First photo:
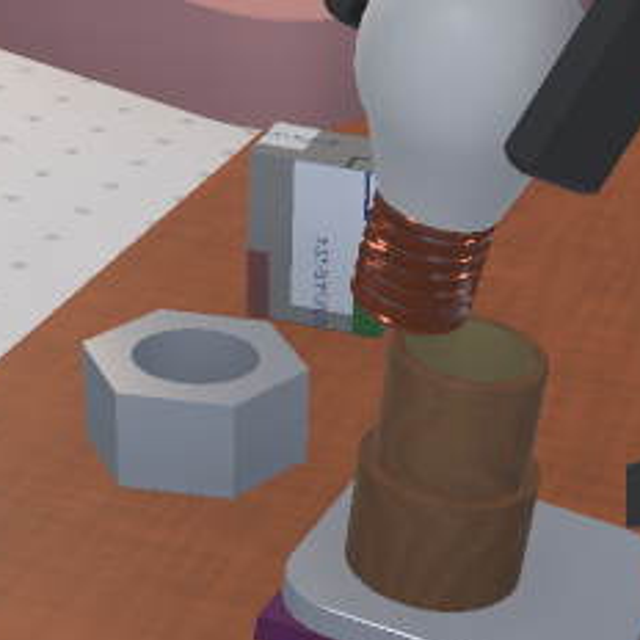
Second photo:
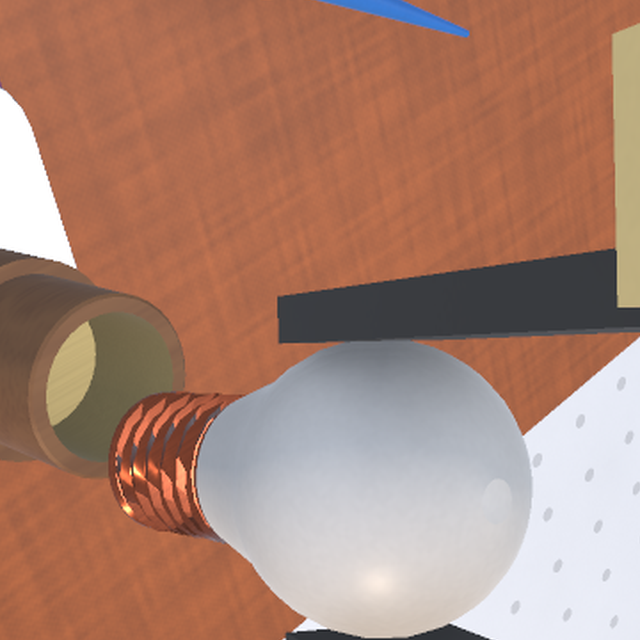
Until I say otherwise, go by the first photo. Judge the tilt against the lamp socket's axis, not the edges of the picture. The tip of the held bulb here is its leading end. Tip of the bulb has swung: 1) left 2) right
1
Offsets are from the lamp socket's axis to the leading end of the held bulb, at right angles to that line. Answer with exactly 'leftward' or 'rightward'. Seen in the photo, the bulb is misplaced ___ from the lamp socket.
leftward
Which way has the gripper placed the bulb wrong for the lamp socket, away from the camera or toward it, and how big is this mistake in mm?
Away from the camera, 1.6 mm.
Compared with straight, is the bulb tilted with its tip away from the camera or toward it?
It's tilted with its tip away from the camera.
